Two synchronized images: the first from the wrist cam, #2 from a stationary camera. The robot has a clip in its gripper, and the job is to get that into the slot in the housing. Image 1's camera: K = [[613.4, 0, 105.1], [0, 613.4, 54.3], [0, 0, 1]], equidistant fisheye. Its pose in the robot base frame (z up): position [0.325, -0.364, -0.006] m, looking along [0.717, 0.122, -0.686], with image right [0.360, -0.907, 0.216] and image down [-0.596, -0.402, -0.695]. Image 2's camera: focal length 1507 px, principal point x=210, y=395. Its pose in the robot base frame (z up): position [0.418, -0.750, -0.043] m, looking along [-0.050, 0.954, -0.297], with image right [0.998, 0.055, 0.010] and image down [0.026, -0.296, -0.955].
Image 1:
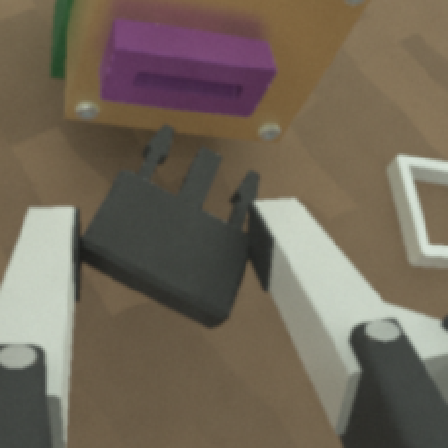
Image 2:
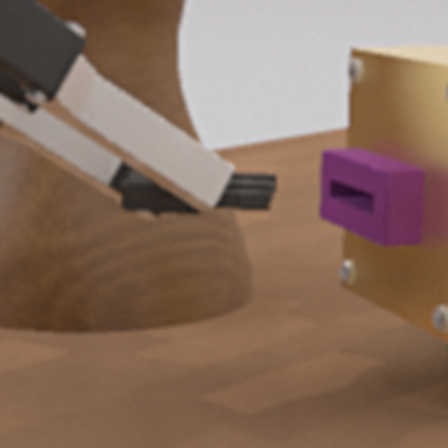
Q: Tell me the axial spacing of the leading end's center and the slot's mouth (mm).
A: 22 mm

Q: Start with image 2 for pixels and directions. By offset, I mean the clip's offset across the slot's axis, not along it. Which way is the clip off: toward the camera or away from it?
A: Toward the camera, 2 mm.

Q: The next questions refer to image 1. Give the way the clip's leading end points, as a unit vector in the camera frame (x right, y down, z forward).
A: [0.40, -0.56, 0.72]

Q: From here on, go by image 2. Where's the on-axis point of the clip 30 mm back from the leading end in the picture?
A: x=153, y=185

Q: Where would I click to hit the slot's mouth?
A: x=351, y=196

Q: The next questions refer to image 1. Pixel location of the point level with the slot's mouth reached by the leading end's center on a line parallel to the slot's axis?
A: x=197, y=80

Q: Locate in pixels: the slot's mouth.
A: x=188, y=86

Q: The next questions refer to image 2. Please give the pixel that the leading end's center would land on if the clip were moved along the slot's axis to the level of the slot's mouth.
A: x=353, y=187

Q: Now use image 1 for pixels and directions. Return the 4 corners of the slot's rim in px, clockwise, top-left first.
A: x=137, y=71, x=244, y=86, x=236, y=99, x=131, y=86

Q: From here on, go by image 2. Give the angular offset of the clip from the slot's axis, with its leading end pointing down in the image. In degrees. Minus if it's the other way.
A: 6

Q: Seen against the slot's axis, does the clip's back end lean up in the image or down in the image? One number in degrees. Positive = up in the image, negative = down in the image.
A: 6

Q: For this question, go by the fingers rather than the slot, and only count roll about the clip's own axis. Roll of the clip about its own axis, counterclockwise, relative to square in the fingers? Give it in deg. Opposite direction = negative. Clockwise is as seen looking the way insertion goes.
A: -18

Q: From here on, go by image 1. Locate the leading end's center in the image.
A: x=209, y=155

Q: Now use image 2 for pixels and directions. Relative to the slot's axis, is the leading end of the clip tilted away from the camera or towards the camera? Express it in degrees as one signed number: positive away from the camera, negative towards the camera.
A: -25

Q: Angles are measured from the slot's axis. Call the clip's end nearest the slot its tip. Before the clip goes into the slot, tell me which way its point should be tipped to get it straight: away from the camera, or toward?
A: Away

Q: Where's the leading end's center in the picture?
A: x=273, y=191

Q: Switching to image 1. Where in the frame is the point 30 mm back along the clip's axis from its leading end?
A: x=160, y=264

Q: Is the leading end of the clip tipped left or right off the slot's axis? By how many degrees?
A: Right, 23°
